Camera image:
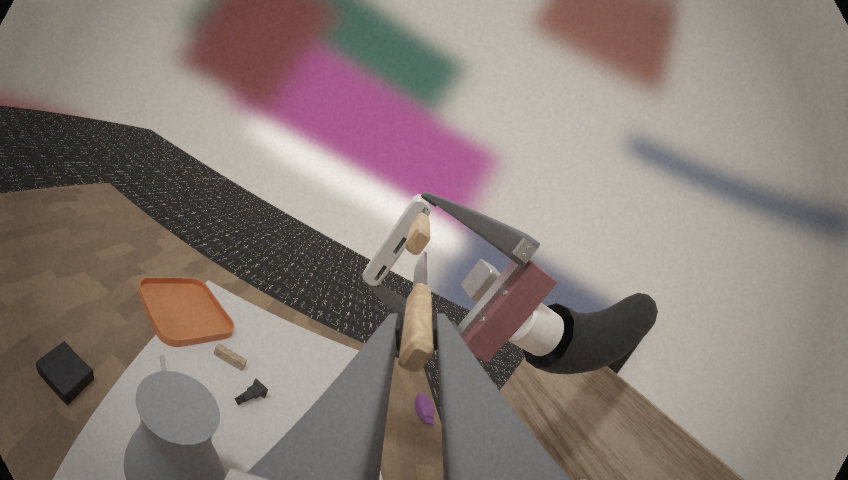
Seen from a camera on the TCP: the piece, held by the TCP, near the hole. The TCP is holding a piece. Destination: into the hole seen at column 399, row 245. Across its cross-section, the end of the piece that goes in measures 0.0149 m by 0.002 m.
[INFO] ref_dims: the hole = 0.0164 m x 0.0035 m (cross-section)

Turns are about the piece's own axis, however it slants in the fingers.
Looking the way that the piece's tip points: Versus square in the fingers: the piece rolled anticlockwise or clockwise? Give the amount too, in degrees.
30° clockwise
